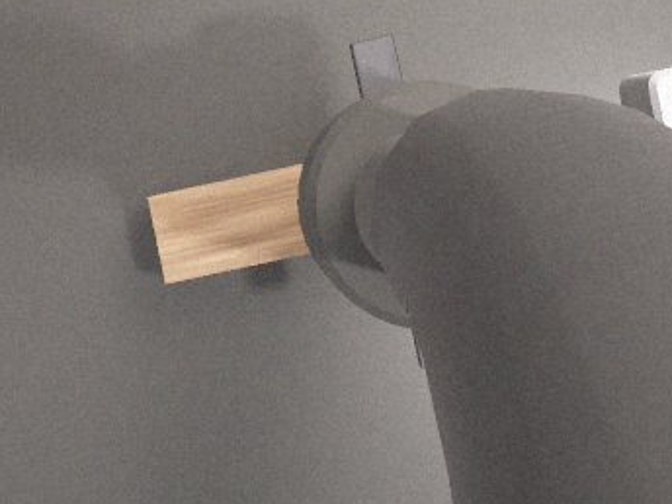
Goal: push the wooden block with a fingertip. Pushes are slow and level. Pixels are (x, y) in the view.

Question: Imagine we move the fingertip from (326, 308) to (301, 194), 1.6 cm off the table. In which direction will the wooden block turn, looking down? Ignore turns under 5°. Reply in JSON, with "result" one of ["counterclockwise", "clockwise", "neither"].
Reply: {"result": "counterclockwise"}
